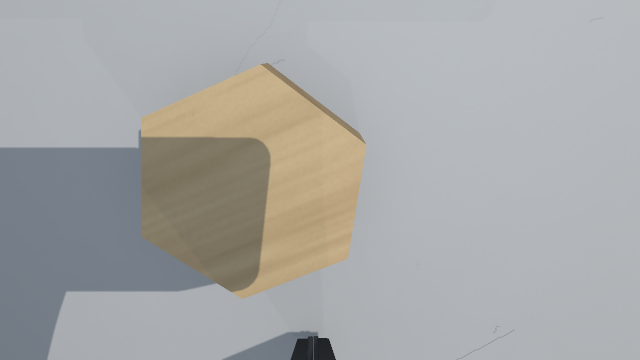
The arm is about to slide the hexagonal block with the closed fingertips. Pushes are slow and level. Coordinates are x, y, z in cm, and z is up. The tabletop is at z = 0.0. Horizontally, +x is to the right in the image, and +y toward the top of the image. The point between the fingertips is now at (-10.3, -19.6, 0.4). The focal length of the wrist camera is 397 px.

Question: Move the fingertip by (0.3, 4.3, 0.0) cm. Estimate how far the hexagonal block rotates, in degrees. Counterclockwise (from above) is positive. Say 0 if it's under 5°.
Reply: 29
